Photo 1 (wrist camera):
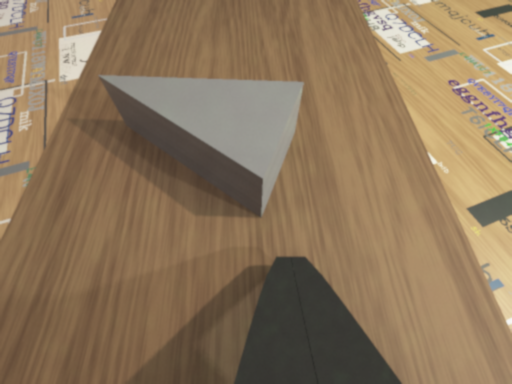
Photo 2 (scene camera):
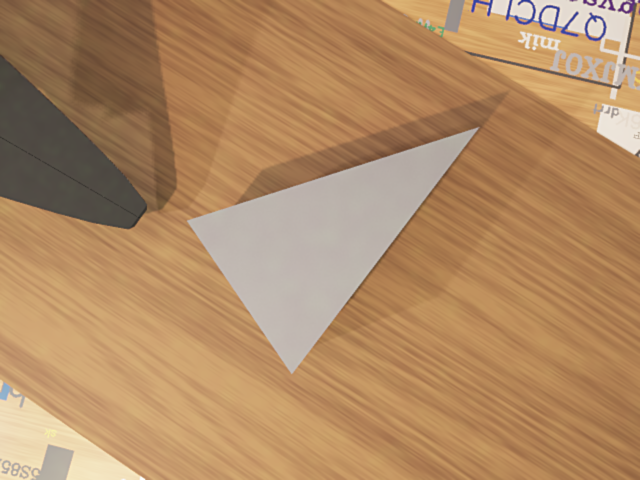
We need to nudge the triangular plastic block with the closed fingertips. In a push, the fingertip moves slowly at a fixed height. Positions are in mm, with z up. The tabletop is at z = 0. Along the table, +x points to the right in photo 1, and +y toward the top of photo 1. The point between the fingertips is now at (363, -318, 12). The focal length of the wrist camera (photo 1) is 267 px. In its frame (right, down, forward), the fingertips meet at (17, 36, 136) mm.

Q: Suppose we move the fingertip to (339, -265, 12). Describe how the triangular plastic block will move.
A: It slides along with almost no turn.
